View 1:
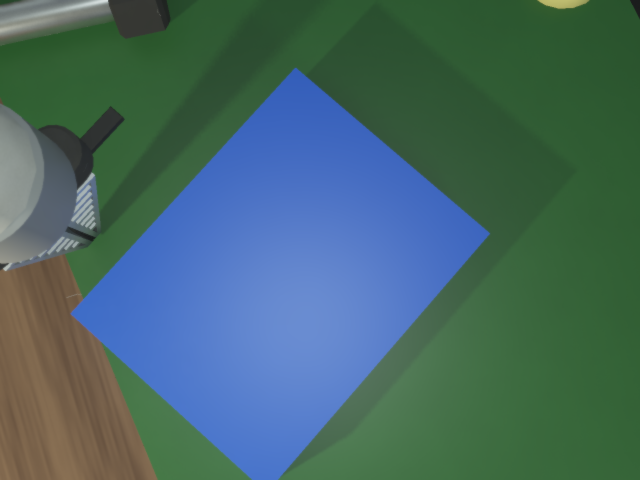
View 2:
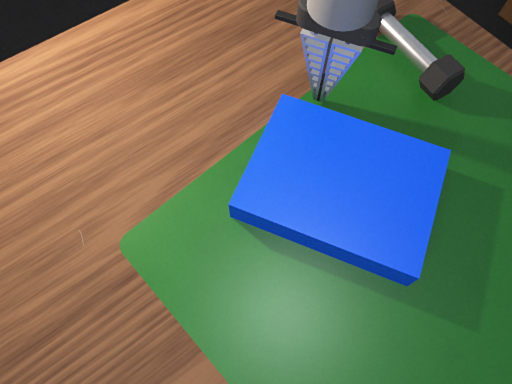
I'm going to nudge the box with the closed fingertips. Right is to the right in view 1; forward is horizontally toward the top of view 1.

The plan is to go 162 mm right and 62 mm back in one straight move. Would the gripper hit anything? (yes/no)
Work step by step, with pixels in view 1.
Path of the gripper's tip: [88, 234] to [347, 332]
Height above the table: 7 mm to 7 mm
After 28 mm, a finger hits the box at [124, 255].
Answer: yes
